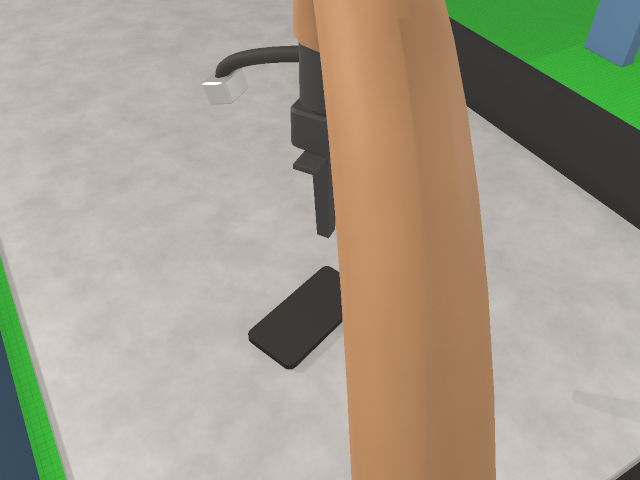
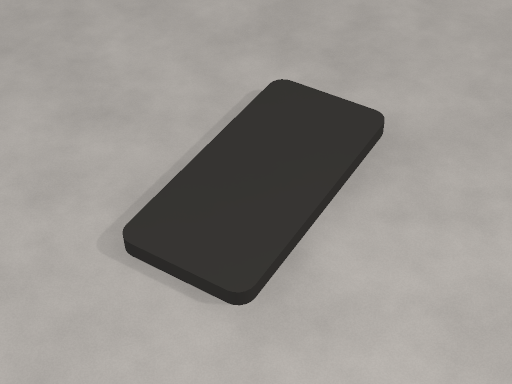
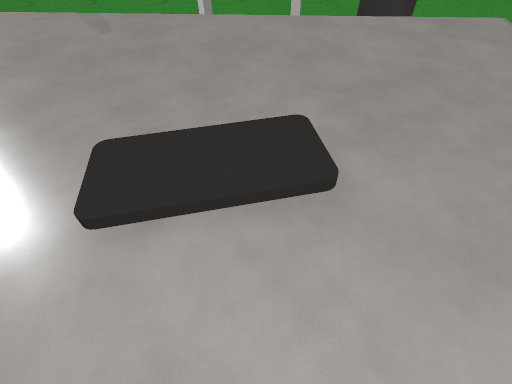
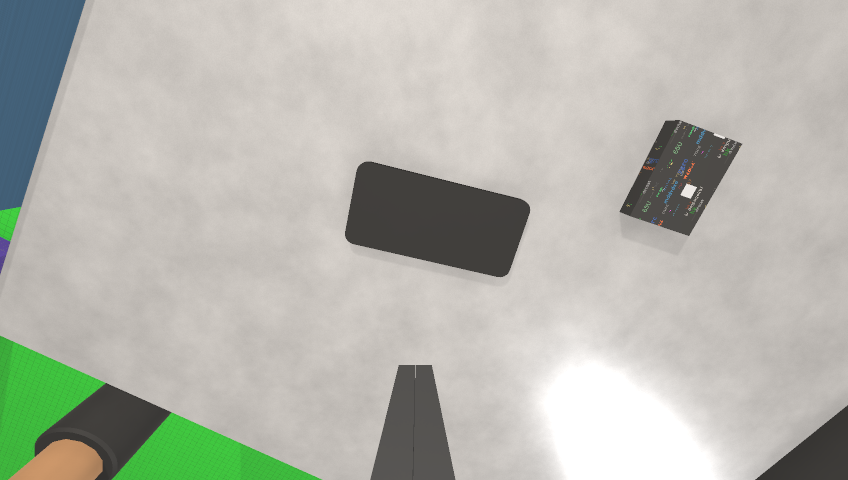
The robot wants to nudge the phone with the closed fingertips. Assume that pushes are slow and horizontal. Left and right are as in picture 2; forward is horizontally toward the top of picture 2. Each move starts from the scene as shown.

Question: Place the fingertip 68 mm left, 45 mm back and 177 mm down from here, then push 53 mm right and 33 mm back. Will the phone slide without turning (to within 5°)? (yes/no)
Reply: no

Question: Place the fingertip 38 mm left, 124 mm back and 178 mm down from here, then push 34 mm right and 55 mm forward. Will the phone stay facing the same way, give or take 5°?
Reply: Yes.

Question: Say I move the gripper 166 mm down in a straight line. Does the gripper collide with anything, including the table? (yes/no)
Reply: no
